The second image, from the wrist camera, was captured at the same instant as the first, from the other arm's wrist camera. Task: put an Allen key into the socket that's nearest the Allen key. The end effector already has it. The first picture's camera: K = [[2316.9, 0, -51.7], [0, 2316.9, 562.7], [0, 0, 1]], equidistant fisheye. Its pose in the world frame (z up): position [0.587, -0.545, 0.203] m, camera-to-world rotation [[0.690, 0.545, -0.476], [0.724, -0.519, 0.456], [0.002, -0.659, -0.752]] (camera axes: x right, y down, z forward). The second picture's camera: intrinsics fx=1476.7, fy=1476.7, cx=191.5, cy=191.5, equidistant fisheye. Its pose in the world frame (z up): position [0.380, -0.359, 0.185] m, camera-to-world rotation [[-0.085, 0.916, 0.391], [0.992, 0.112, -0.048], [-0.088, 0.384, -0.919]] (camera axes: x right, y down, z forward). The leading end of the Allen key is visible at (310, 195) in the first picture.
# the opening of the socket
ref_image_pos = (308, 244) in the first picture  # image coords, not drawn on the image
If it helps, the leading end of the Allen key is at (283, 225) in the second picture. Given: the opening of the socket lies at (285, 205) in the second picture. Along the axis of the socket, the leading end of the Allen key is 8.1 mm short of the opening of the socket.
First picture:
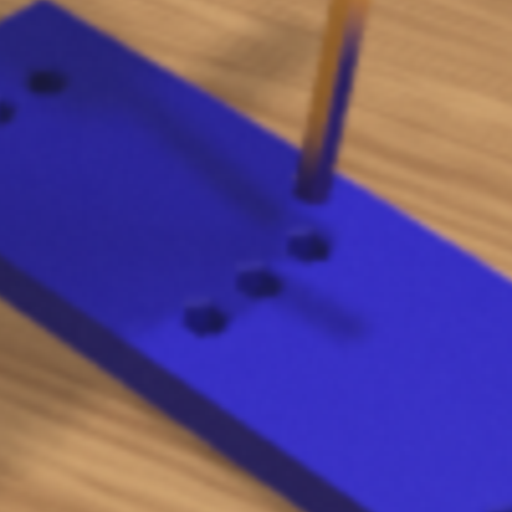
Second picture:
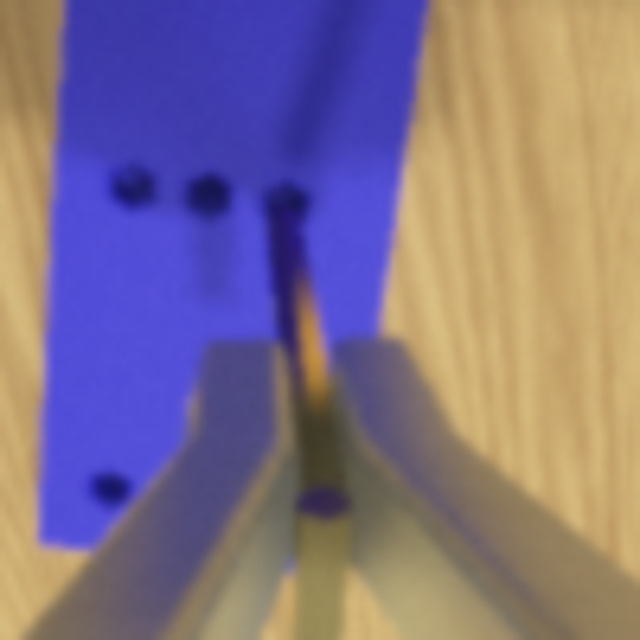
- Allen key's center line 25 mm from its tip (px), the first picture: (344, 30)
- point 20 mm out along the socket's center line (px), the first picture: (325, 123)
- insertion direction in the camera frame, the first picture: [0.00, 0.66, 0.75]
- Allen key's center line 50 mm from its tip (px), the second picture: (311, 442)
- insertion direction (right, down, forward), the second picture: [0.09, -0.38, 0.92]
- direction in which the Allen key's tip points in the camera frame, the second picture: [0.00, -0.39, 0.92]
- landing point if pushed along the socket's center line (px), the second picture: (285, 200)
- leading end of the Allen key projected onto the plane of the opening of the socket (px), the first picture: (304, 243)
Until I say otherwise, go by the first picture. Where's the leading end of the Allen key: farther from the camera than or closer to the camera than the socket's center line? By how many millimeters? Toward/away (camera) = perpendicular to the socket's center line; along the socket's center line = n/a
0 mm
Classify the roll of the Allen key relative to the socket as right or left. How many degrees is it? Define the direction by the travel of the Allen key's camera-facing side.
Can't tell exactly from this view: probably between 5 deg left and 32 deg right. A closer look or another angle would help.
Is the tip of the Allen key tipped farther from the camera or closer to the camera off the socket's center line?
closer
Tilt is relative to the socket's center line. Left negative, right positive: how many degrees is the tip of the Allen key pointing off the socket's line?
-3°
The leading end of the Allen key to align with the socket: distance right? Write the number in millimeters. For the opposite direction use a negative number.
1
